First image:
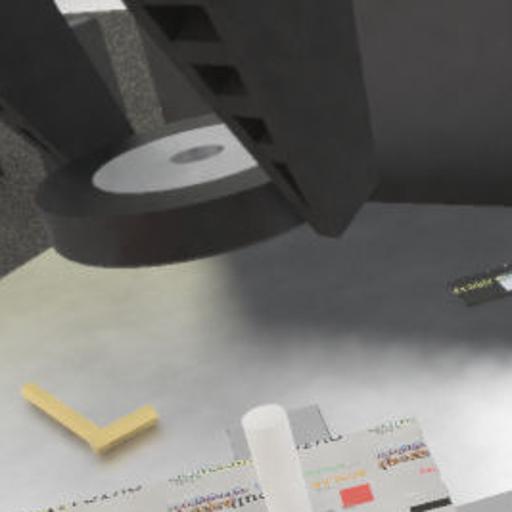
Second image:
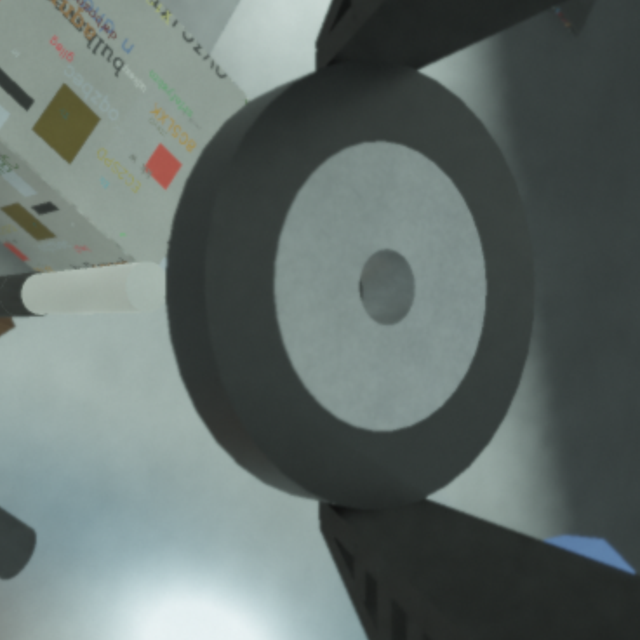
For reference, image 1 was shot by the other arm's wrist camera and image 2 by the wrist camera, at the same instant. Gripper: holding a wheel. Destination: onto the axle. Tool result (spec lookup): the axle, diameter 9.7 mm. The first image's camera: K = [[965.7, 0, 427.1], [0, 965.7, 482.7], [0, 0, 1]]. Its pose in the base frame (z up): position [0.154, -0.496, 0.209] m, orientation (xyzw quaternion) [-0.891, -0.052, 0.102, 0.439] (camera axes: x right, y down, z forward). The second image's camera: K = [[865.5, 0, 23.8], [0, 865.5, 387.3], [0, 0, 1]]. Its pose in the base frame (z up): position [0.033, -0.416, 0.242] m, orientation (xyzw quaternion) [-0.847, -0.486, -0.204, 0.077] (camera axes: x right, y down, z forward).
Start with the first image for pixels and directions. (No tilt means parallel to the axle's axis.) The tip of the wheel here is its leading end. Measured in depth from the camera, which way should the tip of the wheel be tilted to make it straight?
Away from the camera
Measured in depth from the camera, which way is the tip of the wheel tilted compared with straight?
Toward the camera
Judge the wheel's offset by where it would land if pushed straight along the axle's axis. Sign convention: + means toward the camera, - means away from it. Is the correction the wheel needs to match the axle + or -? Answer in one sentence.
The correction is -.
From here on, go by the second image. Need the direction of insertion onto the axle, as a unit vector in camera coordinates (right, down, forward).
[-0.42, -0.07, 0.90]
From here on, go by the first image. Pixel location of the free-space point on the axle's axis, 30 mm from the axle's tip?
[227, 289]
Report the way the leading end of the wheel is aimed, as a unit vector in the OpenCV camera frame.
[0.17, 0.80, 0.57]
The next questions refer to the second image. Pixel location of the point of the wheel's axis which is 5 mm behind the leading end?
[363, 289]
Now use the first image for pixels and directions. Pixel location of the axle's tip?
[263, 417]
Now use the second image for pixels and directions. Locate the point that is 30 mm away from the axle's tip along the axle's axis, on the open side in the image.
[251, 280]
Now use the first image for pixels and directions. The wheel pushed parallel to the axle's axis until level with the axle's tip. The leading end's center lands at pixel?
[272, 419]
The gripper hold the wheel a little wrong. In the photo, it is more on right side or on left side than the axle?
Right side
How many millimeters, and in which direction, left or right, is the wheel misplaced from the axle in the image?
2 mm, right
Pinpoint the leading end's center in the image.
[212, 202]
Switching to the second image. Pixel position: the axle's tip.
[147, 287]
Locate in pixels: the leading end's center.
[336, 292]
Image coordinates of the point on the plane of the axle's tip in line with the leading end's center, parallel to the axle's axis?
[148, 300]
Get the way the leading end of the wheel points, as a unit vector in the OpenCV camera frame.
[-0.42, -0.03, 0.91]
